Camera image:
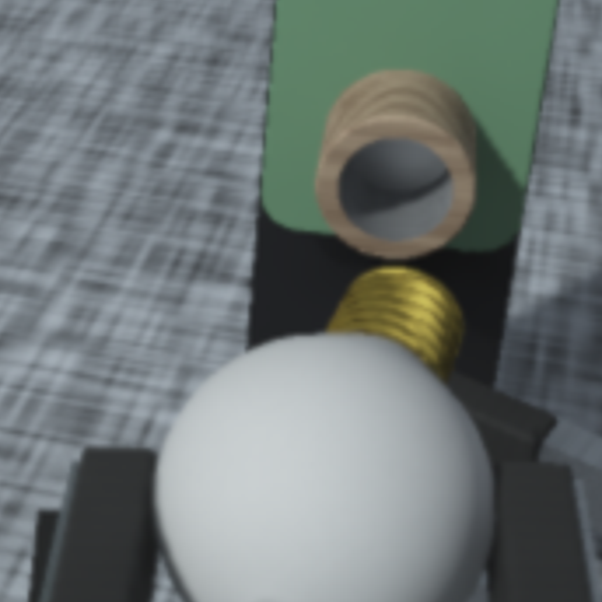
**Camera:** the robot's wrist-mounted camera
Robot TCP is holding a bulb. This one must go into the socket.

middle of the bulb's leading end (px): (403, 318)
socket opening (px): (395, 190)
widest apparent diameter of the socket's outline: 116 px
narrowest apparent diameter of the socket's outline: 103 px
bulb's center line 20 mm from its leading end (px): (356, 426)
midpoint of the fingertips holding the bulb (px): (322, 506)
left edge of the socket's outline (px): (337, 185)
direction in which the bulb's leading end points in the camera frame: [0.33, -0.51, 0.79]
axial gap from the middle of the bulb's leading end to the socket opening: 33 mm
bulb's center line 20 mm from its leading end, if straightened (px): (395, 422)
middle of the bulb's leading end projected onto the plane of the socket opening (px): (413, 182)
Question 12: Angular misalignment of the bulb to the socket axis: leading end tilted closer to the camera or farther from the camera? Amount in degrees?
4° closer
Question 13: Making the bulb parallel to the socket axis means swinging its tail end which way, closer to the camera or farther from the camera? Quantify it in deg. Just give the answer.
4° closer
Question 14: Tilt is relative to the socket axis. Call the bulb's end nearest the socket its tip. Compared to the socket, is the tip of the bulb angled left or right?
Right.
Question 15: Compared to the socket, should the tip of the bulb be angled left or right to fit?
Left.
